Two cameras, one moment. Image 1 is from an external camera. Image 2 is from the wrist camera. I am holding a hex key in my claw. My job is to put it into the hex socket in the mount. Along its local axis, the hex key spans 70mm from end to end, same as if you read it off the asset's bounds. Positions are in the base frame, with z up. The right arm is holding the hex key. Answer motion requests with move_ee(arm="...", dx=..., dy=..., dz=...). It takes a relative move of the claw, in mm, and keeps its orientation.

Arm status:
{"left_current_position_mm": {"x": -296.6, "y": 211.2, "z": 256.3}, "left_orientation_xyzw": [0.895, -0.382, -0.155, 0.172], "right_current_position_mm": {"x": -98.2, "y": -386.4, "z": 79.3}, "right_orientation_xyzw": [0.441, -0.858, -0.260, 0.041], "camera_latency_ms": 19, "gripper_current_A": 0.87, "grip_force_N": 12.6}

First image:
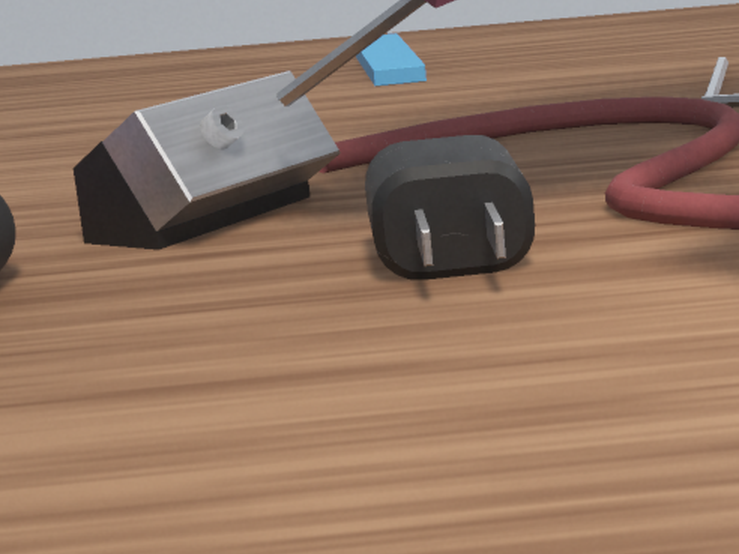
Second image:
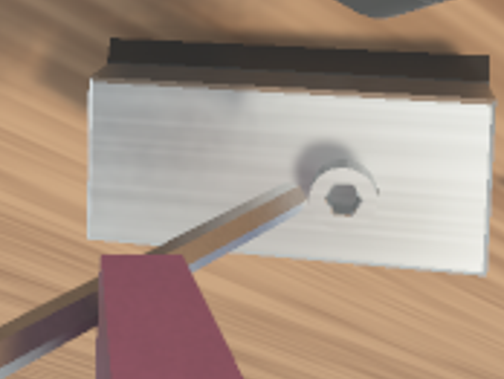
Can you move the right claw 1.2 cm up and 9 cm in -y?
move_ee(arm="right", dx=0.0, dy=-90.0, dz=12.0)
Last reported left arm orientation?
[0.895, -0.382, -0.155, 0.172]
